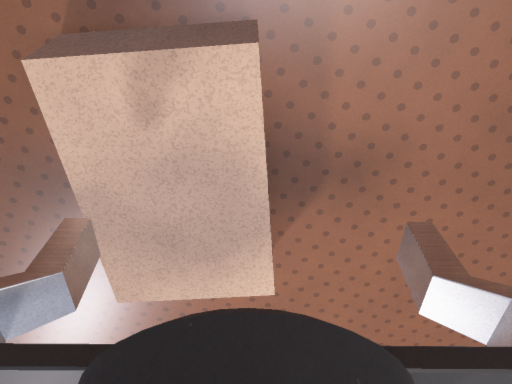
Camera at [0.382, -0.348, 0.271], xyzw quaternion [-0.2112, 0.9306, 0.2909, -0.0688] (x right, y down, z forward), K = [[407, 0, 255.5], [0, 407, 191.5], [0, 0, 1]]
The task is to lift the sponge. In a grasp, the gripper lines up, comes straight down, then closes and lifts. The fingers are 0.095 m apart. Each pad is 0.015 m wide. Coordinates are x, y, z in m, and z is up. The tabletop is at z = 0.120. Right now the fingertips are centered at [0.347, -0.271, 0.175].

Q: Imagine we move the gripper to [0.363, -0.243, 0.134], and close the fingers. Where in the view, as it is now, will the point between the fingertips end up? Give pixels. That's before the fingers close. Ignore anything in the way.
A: [186, 207]

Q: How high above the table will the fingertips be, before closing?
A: 0.014 m

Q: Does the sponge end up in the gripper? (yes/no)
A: yes
